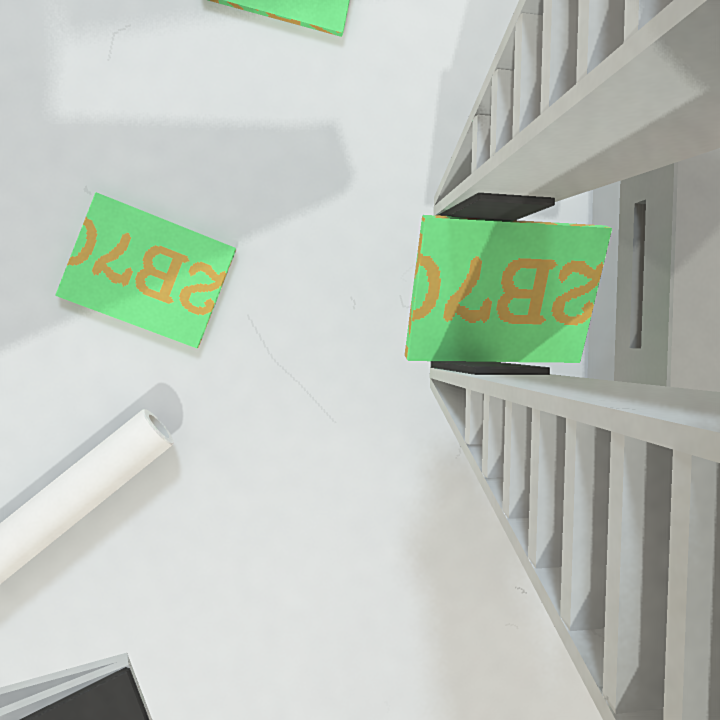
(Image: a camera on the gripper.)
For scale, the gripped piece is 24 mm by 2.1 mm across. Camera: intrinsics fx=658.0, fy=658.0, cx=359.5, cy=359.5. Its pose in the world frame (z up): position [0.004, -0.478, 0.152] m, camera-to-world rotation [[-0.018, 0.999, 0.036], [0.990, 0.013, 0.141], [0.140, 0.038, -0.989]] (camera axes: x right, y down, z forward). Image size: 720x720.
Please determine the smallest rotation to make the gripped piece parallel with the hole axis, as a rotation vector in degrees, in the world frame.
[4, 0, 0]
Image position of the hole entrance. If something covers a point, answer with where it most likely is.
(637, 275)
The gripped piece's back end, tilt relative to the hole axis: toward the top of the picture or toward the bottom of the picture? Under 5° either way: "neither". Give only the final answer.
neither
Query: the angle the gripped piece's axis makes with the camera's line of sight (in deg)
59
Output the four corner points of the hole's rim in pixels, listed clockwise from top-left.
(634, 203), (646, 199), (641, 348), (629, 348)
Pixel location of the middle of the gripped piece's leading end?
(593, 296)
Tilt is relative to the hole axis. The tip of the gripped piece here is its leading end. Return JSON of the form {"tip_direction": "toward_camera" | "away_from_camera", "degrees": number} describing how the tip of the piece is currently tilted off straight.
{"tip_direction": "away_from_camera", "degrees": 4}
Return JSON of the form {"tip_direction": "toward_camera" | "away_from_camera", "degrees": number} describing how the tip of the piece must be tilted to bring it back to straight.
{"tip_direction": "toward_camera", "degrees": 4}
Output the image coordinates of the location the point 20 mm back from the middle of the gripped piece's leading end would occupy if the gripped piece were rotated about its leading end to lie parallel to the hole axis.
(481, 293)
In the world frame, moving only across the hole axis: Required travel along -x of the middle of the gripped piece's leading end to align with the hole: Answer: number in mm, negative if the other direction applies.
3.9
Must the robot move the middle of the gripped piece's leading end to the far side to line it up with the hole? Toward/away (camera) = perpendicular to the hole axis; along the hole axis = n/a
yes
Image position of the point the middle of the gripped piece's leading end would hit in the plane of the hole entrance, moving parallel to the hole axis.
(638, 297)
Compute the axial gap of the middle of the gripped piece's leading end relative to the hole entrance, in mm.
8.4
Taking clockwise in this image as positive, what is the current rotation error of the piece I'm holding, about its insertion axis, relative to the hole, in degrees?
+21°
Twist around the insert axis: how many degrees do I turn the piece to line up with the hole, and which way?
21°, counterclockwise
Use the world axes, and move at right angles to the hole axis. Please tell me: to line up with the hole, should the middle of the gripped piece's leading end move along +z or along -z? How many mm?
0.6 mm -z
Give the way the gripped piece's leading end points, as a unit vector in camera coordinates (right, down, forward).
[0.98, 0.01, 0.21]
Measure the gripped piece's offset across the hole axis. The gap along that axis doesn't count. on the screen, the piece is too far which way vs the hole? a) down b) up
a
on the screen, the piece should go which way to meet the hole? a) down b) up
b
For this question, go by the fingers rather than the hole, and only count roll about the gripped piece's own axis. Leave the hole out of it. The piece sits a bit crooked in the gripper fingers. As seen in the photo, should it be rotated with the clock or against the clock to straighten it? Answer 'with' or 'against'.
against
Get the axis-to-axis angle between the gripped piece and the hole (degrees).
4
